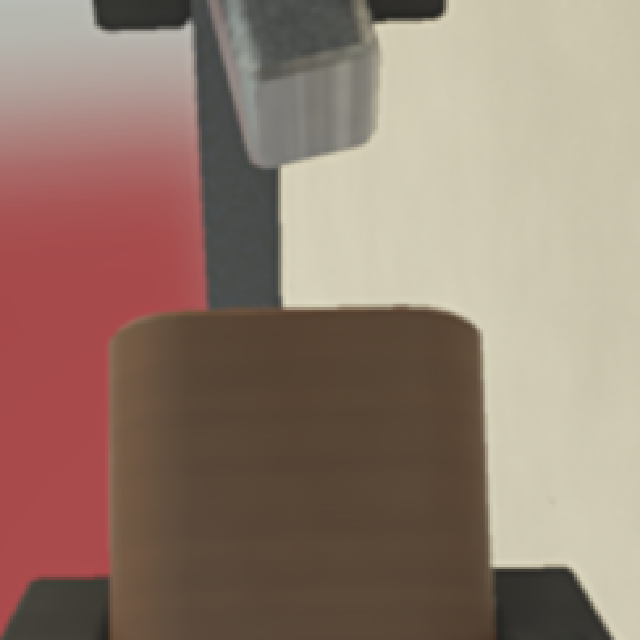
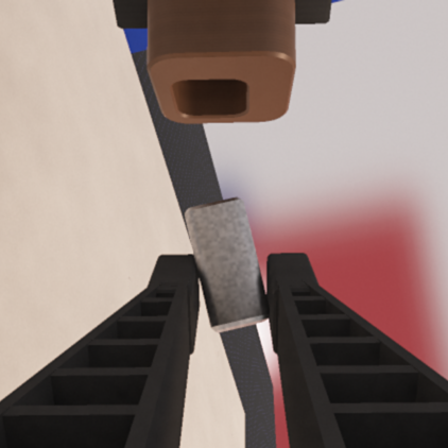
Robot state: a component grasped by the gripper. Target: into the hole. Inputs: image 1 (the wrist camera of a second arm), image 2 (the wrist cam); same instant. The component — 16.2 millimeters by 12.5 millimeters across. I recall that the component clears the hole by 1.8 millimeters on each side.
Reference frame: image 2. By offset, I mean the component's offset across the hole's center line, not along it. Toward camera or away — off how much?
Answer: 3 mm toward the camera.

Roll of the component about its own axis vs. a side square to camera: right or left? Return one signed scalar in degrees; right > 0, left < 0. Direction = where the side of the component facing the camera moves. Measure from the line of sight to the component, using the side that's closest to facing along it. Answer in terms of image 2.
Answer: 1.3

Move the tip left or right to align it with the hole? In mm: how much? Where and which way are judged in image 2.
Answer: 0 mm

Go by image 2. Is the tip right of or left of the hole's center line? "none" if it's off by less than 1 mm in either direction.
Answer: none

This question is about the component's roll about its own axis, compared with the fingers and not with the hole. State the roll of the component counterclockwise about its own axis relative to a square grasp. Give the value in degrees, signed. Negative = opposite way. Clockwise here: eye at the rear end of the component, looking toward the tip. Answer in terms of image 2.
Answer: 0.0

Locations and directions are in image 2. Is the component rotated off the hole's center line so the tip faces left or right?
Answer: left

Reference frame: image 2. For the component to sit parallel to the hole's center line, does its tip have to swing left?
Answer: no
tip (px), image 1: (315, 116)
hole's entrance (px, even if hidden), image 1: (328, 399)
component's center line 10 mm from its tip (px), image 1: (288, 18)
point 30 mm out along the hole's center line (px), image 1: (320, 89)
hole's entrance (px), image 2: (211, 100)
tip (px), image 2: (214, 210)
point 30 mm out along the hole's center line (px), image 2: (211, 231)
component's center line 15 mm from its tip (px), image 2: (229, 277)
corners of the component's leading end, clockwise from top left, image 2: (187, 208), (238, 196), (238, 212), (191, 223)
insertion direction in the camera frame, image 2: [-0.01, -0.99, 0.11]
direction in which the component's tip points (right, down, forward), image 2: [-0.23, -0.97, 0.11]
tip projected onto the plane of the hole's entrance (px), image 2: (213, 95)
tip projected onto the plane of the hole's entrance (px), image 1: (322, 388)
